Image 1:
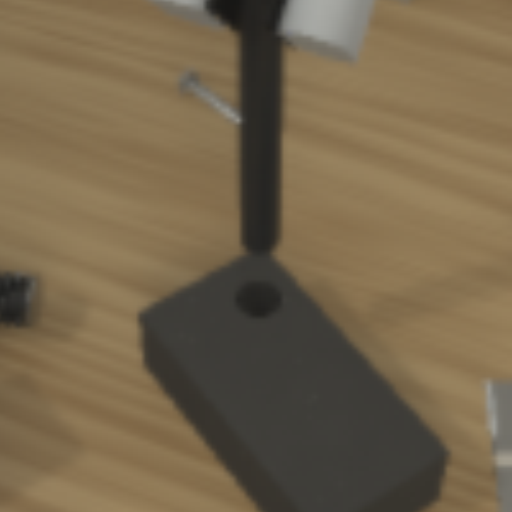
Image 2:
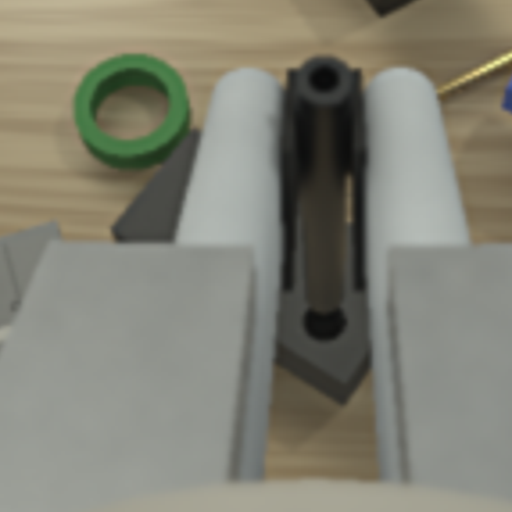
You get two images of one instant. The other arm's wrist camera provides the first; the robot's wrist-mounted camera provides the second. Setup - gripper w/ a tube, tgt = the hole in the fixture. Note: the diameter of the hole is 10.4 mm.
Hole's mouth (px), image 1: [258, 298]
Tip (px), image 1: [260, 238]
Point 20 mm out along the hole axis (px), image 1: [259, 244]
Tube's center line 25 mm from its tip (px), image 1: [260, 162]
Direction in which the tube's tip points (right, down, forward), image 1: [0.00, 0.62, 0.78]
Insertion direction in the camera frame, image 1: [-0.01, 0.62, 0.78]
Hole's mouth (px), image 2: [324, 321]
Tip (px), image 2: [324, 293]
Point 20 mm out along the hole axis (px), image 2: [324, 292]
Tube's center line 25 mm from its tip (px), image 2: [324, 250]
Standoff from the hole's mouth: 21 mm
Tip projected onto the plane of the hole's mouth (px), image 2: [324, 324]
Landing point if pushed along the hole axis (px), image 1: [259, 296]
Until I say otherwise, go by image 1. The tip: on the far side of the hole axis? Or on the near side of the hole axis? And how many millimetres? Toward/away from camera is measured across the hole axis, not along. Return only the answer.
Far side, 1 mm
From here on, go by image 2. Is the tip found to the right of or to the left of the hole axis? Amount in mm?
0 mm
